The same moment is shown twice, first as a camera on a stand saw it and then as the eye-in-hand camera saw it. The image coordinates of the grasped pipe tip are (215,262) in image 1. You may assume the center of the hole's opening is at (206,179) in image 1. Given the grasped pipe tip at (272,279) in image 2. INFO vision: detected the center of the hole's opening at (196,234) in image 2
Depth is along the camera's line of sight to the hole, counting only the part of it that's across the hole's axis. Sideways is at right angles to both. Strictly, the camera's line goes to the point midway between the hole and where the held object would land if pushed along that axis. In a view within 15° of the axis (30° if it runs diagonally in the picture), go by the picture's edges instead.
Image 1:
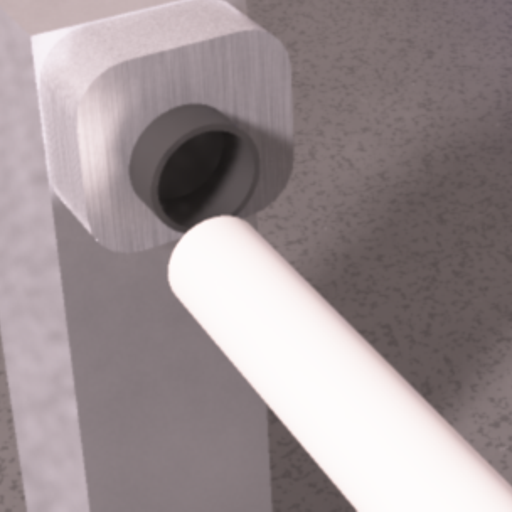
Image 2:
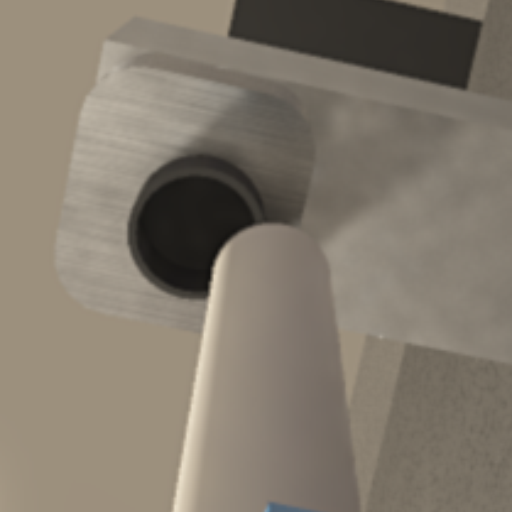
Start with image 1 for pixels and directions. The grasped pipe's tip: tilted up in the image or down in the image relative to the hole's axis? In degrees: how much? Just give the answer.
up, 1°
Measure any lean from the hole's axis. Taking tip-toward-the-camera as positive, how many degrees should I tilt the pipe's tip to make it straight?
2 degrees
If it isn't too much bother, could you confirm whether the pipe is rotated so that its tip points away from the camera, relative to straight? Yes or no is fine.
Yes
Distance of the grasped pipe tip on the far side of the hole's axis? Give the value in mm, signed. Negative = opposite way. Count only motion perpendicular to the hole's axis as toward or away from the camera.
8.7
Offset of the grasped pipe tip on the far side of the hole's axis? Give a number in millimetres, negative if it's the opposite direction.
8.7
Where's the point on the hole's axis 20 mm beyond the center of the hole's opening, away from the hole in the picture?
(262,231)
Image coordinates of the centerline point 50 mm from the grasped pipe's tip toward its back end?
(362,422)
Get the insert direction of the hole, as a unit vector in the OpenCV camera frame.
[-0.53, -0.38, 0.76]
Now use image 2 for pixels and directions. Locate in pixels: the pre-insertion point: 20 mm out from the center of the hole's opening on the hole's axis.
(187,275)
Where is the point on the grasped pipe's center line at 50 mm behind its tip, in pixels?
(269,445)
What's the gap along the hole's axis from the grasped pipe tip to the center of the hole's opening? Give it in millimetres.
6.5 mm
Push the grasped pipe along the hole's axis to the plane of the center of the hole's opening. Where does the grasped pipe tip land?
(272,266)
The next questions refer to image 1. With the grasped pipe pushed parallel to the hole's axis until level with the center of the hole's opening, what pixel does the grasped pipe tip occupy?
(198,244)
